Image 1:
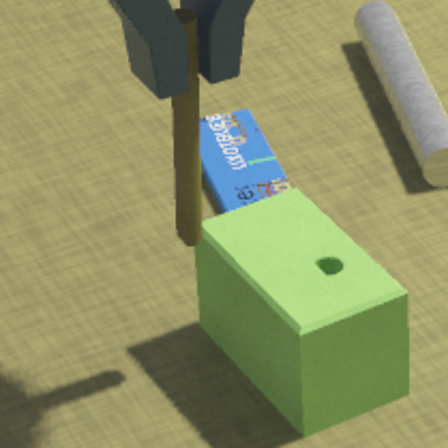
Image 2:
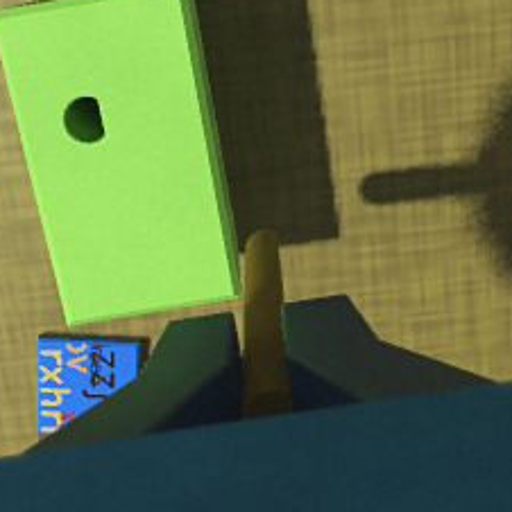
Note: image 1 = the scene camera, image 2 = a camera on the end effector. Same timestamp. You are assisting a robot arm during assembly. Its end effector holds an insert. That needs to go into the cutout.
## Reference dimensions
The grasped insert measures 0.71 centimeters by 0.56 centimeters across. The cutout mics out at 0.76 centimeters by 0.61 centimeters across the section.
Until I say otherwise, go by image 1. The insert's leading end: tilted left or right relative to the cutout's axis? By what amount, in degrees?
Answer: Left, 2°

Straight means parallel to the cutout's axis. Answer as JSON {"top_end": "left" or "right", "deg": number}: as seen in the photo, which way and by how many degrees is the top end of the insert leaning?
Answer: {"top_end": "right", "deg": 2}

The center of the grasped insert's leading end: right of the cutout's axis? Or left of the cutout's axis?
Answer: Left

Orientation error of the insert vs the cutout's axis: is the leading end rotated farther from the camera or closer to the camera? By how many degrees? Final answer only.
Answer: 0°

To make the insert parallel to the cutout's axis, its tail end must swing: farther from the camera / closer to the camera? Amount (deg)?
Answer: 0°

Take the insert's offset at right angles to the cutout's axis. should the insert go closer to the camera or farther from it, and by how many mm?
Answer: closer to the camera, 11.3 mm
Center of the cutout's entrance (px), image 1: x=327, y=265
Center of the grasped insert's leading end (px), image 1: x=189, y=238
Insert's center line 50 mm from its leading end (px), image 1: x=183, y=70
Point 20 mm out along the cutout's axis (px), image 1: x=325, y=200
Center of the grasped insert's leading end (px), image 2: x=266, y=249
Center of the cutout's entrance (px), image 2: x=87, y=120
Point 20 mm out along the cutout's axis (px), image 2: x=70, y=143
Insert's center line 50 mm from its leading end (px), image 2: x=272, y=364
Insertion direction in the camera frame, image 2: [-0.04, -0.33, 0.94]
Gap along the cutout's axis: 2.7 mm
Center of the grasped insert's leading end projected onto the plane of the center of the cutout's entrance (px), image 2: x=265, y=244
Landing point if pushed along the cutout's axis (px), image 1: x=189, y=246
